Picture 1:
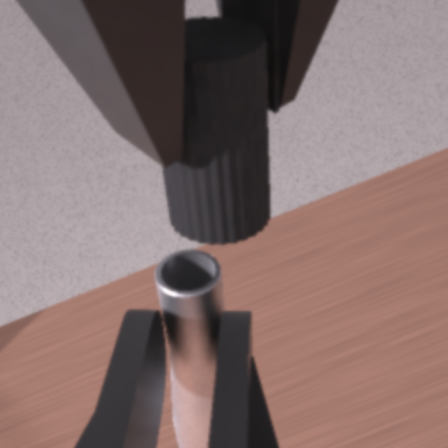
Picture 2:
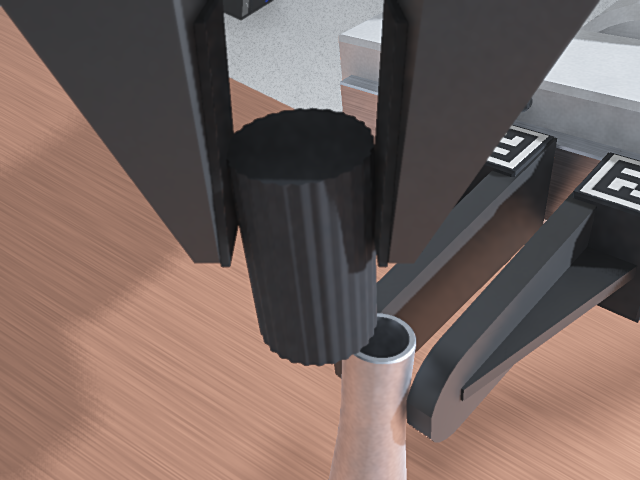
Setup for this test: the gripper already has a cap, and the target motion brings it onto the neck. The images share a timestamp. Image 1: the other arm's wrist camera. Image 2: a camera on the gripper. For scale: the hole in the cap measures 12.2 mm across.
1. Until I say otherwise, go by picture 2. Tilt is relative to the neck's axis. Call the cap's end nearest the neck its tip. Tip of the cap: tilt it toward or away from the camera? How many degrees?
Toward, 5.7°
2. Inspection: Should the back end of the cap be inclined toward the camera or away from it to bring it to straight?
The back end should be inclined 5.7° away from the camera.
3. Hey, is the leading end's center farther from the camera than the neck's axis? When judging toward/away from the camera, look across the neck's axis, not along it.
No
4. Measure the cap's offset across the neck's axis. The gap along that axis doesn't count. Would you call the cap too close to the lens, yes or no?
Yes
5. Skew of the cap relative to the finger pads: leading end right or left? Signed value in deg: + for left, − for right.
-4.3
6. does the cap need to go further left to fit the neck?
no
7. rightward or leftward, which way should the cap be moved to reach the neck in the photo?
rightward
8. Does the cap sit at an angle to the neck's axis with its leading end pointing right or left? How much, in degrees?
3.8 degrees right
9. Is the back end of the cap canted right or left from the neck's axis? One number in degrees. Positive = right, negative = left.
-3.8
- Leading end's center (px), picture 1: [220, 215]
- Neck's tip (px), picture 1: [188, 271]
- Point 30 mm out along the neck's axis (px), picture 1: [162, 103]
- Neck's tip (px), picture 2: [379, 336]
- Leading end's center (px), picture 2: [317, 319]
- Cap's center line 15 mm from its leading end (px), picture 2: [309, 235]
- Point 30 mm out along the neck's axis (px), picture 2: [394, 149]
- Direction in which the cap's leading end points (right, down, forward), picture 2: [0.07, 0.77, 0.64]
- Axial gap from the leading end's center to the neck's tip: 5.1 mm
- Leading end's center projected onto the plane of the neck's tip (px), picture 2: [317, 346]
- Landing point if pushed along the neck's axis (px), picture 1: [222, 238]
